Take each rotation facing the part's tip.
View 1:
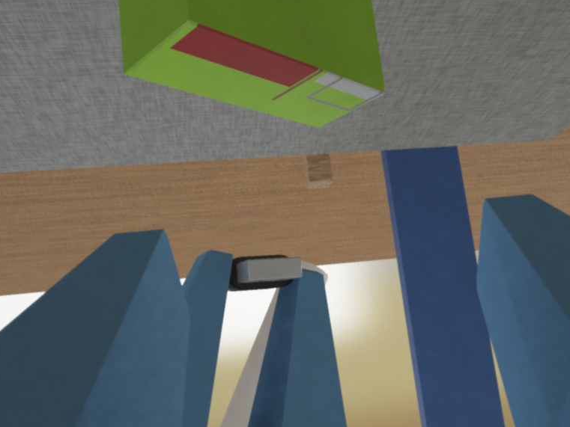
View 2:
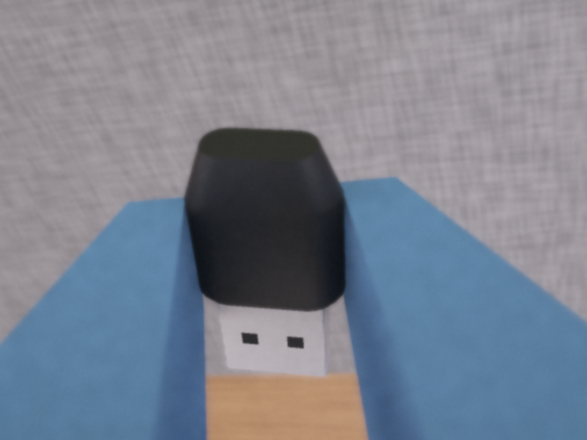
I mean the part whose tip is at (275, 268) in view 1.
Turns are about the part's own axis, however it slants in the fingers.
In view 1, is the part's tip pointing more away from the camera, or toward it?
Toward
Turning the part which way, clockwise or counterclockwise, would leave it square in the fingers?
Clockwise
